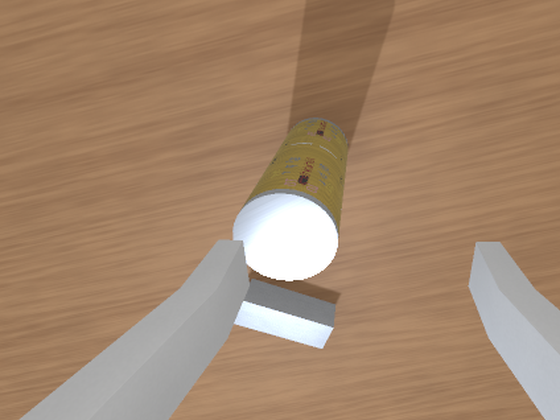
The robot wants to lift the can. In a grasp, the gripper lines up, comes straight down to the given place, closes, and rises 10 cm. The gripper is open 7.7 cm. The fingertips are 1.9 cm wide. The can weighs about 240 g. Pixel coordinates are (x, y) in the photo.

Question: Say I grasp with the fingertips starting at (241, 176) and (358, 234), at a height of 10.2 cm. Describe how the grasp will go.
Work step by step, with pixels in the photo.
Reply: Way in: clear.
The fingers overlap it by 3.2 cm from their tips.
Width at the pads: 5.3 cm
Once gripped, the pads press on it head-on.
Weight: about 240 g
Center of mass: (305, 182), 0.2 cm horizontally from the middle of where it's gripped
The pads can hold that.
Answer: It's held firmly, and lifts cleanly.
